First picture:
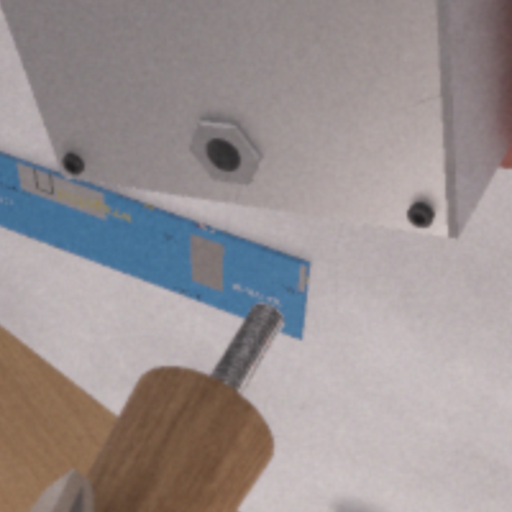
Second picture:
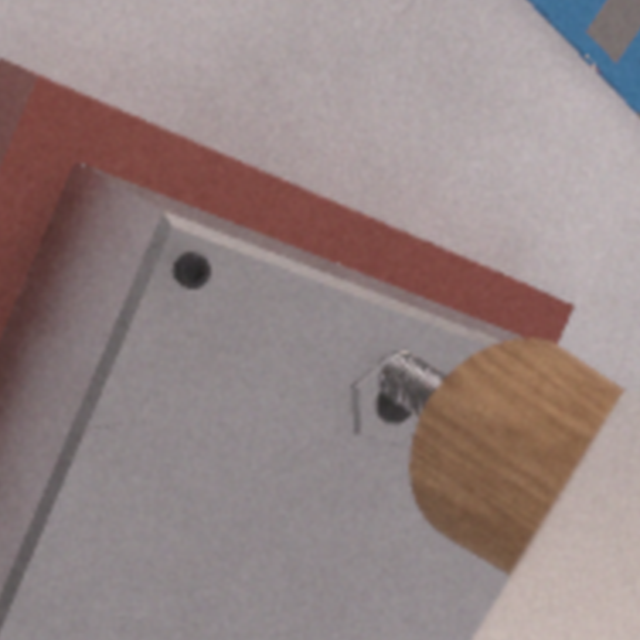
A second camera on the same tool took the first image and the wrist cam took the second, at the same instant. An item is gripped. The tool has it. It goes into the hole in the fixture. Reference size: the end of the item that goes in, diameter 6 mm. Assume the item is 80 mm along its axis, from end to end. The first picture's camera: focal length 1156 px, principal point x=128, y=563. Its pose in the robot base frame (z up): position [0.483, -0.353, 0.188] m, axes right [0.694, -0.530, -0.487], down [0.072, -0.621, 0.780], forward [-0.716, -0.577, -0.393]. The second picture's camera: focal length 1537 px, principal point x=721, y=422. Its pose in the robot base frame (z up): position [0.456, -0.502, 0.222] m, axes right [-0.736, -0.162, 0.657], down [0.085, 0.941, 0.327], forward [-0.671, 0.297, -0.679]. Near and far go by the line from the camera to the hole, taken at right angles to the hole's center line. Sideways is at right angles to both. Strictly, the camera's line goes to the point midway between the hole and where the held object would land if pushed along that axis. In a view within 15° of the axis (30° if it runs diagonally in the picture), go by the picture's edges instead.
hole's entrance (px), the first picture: x=223, y=155
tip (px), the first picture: x=268, y=315
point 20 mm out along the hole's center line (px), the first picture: x=168, y=232
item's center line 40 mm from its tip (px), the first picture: x=153, y=504
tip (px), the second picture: x=399, y=375
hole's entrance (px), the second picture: x=397, y=401
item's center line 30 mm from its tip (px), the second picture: x=541, y=465
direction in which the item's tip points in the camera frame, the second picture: [-0.64, -0.33, 0.70]
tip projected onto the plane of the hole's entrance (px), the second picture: x=291, y=310
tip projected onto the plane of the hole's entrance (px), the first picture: x=338, y=203
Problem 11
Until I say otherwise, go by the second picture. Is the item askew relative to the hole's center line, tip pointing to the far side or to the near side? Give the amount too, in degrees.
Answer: far side, 1 deg
